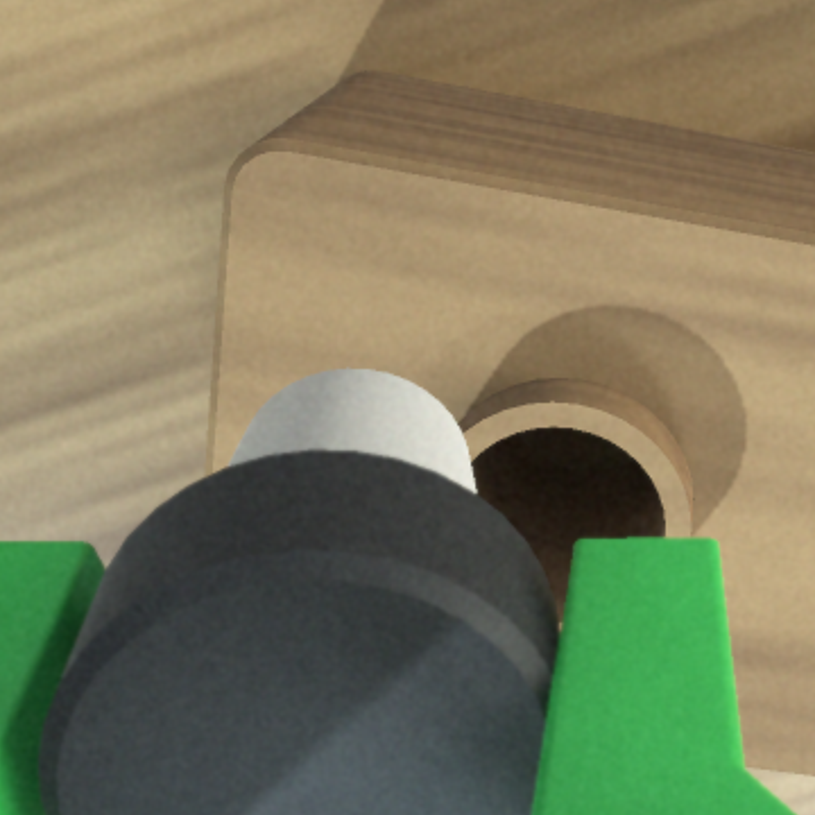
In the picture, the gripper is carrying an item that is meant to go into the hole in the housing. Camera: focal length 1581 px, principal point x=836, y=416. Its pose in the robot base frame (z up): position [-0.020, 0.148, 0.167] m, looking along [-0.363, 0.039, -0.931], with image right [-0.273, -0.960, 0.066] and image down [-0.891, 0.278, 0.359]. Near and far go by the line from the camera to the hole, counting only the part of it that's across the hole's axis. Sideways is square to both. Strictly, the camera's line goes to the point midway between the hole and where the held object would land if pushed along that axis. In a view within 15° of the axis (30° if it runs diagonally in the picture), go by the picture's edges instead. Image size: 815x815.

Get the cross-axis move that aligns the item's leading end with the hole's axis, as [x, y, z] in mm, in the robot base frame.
[-17.7, -5.7, 0.0]

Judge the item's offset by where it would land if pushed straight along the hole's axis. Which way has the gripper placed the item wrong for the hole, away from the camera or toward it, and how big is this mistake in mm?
Toward the camera, 10.3 mm.

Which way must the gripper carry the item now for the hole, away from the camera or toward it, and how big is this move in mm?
Away from the camera, 10.3 mm.

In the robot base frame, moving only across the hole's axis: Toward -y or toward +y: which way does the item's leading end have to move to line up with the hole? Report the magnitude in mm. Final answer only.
5.7 mm -y

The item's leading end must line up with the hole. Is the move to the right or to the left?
Right

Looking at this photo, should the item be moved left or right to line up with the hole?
It should be moved right.

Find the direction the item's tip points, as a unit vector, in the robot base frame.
[0.09, 0.13, -0.99]

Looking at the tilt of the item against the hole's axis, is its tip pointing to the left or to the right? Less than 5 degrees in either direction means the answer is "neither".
Left

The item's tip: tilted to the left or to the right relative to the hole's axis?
Left
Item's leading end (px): x=356, y=471
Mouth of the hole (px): x=557, y=527
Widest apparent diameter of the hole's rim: 217 px
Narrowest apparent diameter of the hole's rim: 193 px
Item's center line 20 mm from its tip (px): x=336, y=623
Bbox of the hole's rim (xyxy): [448, 427, 665, 622]
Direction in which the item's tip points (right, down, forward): [-0.21, -0.40, 0.89]
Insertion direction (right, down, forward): [-0.07, -0.36, 0.93]
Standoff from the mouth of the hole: 23.6 mm
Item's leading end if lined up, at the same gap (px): x=525, y=666
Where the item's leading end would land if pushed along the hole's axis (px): x=418, y=359
